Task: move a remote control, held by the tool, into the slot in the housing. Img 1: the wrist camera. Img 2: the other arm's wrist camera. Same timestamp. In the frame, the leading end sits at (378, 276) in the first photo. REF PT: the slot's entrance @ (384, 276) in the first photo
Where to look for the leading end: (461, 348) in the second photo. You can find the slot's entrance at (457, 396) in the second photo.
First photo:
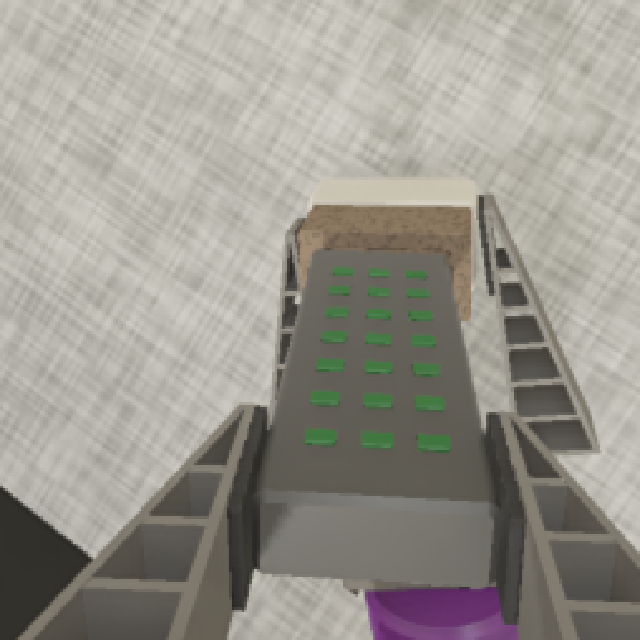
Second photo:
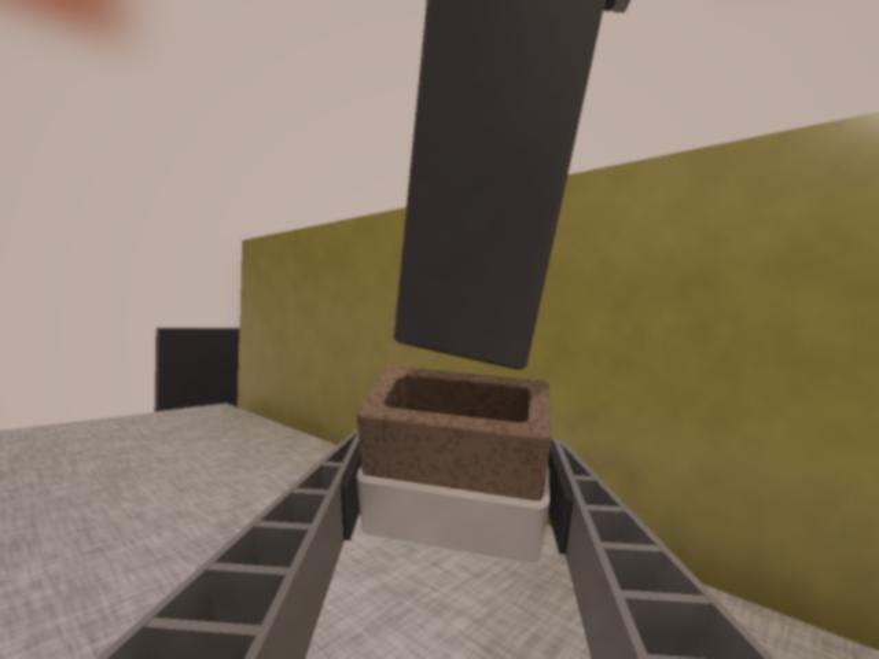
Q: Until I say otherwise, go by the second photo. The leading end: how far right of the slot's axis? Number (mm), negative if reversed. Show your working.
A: Leading end at (461, 348), slot at (457, 396)
Gap along the axis ≈ 11.6 mm
Pushed straight in, it lands at (460, 385)
Its miss has a component of 2.7 px right
Scale that way ≈ 3.59 px/mm
Offset = 2.7 / 3.59 = 0.8 mm
Answer: 0.8

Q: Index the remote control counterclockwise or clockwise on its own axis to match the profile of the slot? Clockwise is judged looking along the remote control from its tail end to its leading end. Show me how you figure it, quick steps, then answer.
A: Across its leading end, its midline runs from (403, 335) to (522, 362)
Matched to the slot, that would run from (402, 337) to (523, 360)
So it's rolled about 4° clockwise
Answer: counterclockwise

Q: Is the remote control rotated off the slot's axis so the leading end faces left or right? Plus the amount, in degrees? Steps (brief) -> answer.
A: Leading end at (461, 348)
50 mm back along its center line: (492, 153)
If it were straight, that would be at (466, 151)
The difference has a component of 26.5 px right
At about 4.32 px/mm, that's 26.5 / 4.32 = 6.1 mm
Its tail end leans asin(6.1 / 50) = 7° that way, so its leading end points left
Answer: 7 deg left

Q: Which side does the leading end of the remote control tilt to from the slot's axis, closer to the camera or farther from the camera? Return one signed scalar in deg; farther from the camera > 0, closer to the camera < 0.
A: -4

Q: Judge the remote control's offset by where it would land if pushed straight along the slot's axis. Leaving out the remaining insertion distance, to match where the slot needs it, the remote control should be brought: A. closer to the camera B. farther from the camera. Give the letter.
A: A

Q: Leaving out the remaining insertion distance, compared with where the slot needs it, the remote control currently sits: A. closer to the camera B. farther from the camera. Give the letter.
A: B
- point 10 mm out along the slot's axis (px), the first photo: (380, 293)
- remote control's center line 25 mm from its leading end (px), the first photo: (377, 315)
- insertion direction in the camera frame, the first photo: [0.17, -0.37, 0.91]
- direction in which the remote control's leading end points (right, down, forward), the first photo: [0.07, -0.29, 0.95]
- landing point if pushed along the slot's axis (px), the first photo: (383, 257)
